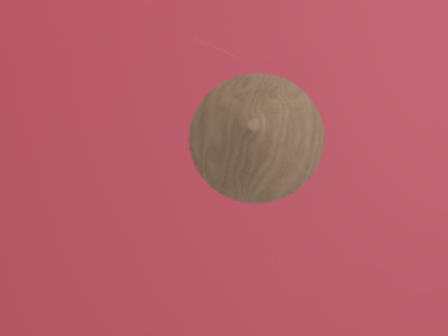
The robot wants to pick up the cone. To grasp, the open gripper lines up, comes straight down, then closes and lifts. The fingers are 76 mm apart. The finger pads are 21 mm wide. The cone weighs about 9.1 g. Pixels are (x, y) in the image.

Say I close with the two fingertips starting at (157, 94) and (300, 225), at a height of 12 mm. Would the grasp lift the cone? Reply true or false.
false
